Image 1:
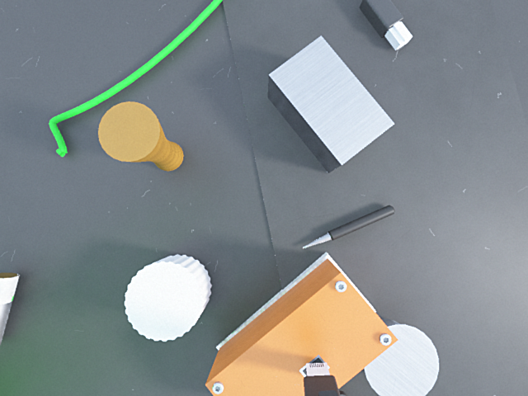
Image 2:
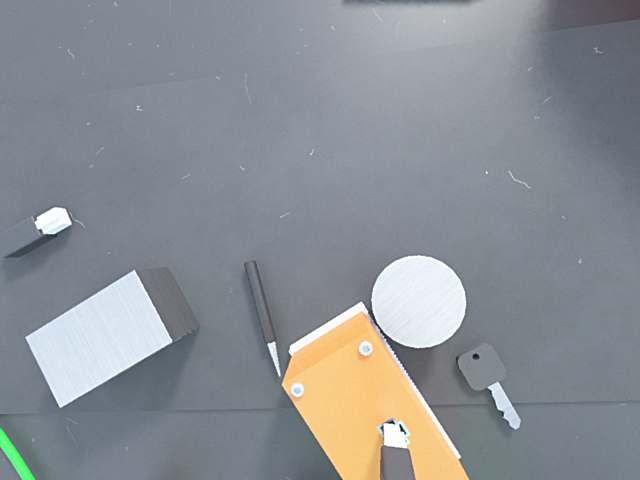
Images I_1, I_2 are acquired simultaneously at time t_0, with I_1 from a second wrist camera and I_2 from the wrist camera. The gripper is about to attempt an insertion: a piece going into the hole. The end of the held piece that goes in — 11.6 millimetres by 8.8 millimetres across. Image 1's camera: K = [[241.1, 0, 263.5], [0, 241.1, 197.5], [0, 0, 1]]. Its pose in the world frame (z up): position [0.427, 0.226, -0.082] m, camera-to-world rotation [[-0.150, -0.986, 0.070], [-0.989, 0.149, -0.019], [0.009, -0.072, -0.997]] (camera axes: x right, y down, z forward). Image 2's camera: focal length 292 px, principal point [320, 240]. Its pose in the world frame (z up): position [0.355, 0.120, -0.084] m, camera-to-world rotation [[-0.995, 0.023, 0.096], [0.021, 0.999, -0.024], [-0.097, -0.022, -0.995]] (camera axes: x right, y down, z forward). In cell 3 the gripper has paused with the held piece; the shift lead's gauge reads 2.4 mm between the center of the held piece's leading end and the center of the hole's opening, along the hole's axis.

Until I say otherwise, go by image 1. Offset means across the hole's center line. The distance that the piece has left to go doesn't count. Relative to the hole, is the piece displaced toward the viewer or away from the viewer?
Toward the viewer

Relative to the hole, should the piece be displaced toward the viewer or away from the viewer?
Away from the viewer

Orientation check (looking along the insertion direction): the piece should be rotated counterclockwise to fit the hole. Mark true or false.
True

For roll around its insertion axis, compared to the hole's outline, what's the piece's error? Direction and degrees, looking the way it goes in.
Clockwise 34°

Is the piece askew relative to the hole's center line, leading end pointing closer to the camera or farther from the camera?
Farther

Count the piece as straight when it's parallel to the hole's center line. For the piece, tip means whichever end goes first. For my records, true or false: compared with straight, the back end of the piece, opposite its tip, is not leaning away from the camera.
True

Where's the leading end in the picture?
[316, 369]

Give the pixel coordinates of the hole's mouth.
[314, 369]

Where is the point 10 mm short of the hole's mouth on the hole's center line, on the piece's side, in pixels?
[317, 381]

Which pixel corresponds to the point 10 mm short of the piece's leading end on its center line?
[319, 380]

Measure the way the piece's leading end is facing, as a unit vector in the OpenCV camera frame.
[0.11, 0.10, 0.99]

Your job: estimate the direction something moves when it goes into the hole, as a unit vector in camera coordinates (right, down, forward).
[0.05, 0.03, 1.00]

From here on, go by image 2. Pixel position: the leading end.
[390, 435]

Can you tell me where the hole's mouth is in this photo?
[393, 434]

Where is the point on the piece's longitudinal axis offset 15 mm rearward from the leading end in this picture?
[394, 463]

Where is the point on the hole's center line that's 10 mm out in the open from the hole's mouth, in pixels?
[397, 450]

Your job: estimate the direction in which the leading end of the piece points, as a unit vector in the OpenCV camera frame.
[0.14, -0.09, 0.99]

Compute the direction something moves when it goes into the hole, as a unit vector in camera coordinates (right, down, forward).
[0.06, -0.04, 1.00]

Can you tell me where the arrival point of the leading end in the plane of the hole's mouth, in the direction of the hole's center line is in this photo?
[389, 432]

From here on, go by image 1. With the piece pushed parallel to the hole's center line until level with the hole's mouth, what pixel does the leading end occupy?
[316, 366]
